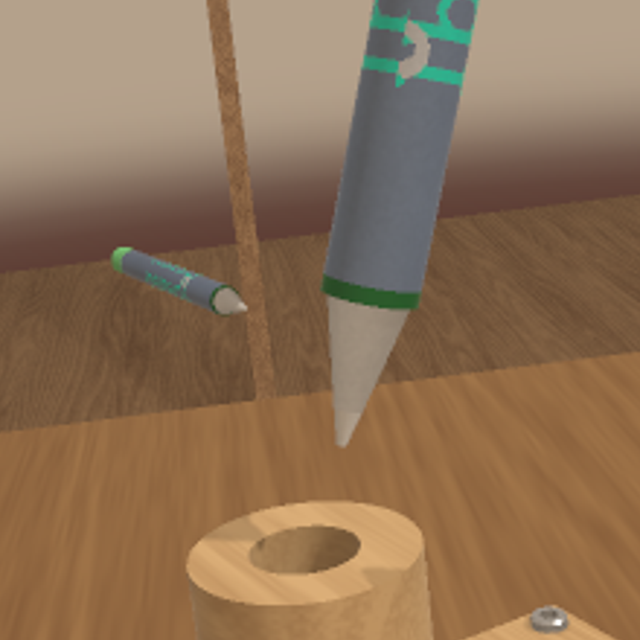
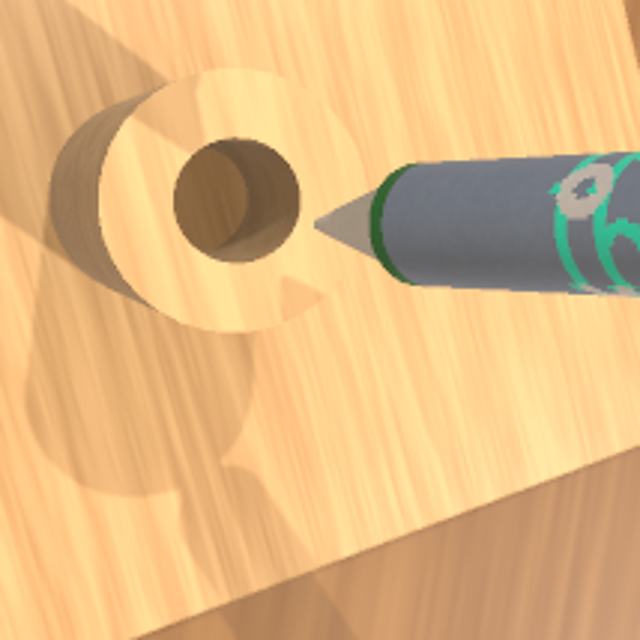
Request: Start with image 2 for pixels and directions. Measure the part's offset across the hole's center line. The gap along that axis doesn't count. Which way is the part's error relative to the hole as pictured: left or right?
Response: Right
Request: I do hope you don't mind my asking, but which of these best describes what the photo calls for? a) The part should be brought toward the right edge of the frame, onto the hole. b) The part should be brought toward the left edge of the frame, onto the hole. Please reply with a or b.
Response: b
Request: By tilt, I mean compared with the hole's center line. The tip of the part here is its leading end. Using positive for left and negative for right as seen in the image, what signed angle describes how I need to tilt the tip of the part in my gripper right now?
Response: -17.4°
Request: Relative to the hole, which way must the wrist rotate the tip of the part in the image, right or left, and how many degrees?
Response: Right, 17.4 degrees
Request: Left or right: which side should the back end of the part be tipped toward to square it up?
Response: Left
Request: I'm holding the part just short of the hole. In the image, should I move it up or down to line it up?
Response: up
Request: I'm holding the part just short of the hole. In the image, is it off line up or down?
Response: down
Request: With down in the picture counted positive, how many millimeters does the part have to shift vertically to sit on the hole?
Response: -2.2 mm
